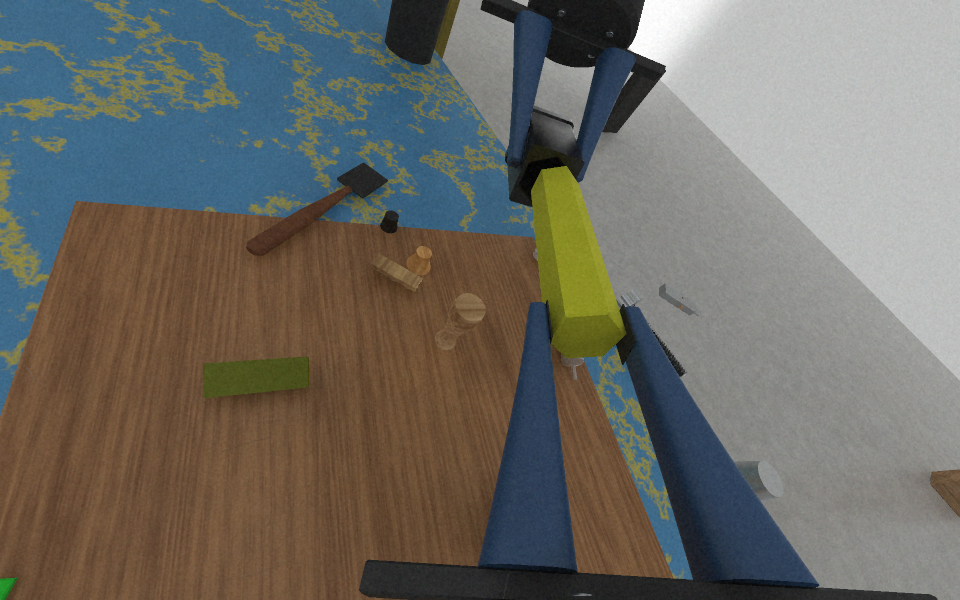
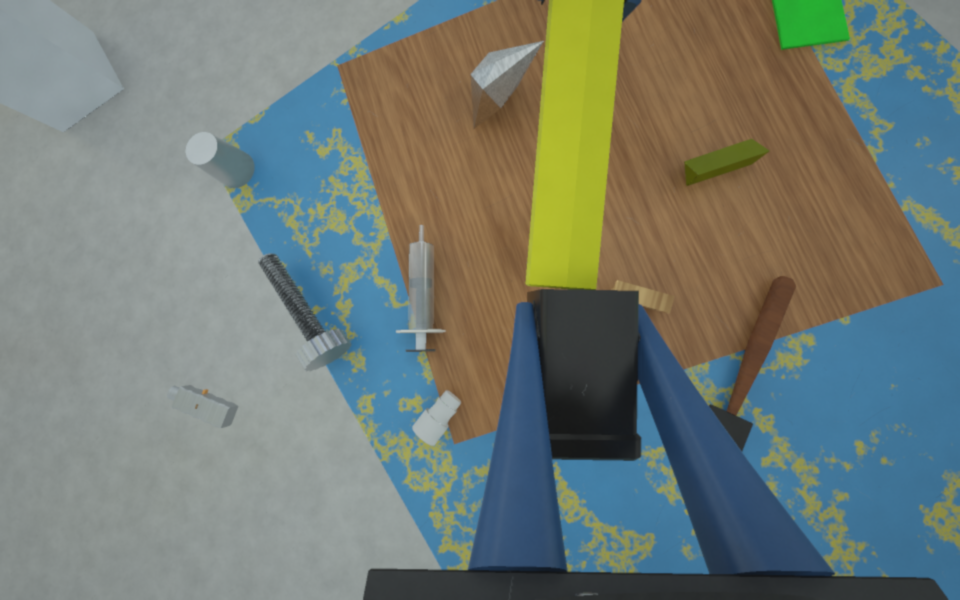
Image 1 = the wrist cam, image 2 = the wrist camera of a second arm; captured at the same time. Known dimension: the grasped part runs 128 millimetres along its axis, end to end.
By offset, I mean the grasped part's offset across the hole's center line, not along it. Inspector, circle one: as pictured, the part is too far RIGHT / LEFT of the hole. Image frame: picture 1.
Right
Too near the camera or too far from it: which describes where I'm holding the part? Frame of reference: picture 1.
Too far from it.
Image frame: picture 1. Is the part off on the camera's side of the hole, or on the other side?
the other side
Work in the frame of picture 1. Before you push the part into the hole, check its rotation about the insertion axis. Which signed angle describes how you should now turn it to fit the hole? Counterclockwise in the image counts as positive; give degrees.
+2°
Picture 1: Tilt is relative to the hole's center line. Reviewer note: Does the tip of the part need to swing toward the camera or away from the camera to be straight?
The tip needs to swing 5° toward the camera.
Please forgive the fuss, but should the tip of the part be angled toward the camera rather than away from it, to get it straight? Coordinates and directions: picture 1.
Yes
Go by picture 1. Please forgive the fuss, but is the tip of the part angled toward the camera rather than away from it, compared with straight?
No
